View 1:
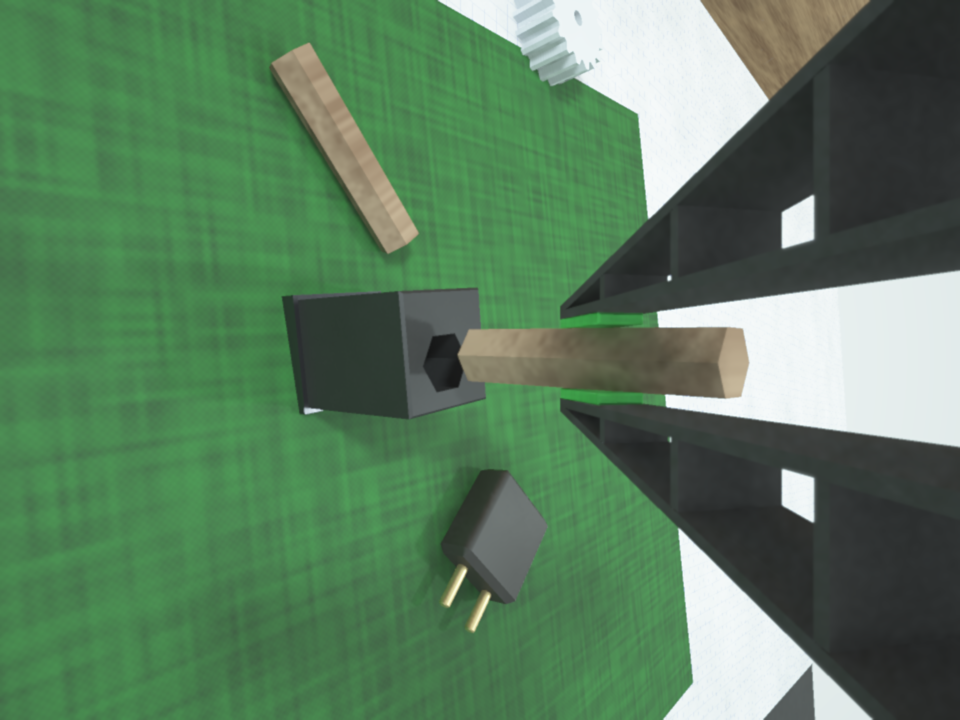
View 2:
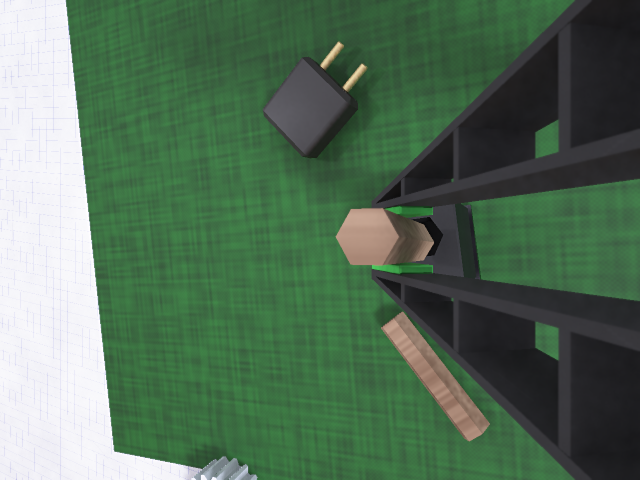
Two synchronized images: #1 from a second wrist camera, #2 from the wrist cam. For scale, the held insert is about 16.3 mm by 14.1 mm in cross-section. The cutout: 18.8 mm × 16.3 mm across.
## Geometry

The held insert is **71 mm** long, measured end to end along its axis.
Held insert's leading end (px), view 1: (478, 355)
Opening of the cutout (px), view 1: (445, 362)
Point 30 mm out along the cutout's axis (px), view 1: (529, 364)
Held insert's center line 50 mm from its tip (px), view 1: (640, 360)
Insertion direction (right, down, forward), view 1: [-0.77, -0.01, 0.64]
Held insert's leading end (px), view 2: (413, 242)
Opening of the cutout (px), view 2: (420, 237)
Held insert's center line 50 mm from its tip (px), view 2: (385, 239)
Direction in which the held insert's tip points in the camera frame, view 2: [0.36, 0.02, 0.93]
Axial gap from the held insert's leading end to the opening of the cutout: 12.4 mm
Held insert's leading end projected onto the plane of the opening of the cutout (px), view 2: (420, 242)
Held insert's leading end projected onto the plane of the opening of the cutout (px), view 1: (446, 355)

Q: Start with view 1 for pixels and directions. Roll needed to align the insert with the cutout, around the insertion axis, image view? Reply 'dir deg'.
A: ccw 7

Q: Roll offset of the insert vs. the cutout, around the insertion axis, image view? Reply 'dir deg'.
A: cw 7

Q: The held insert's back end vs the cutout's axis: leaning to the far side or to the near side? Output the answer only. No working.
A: Near side

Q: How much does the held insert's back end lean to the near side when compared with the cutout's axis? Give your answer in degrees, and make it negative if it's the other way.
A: 4

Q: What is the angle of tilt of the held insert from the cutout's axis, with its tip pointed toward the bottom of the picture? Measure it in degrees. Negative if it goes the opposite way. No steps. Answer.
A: -1
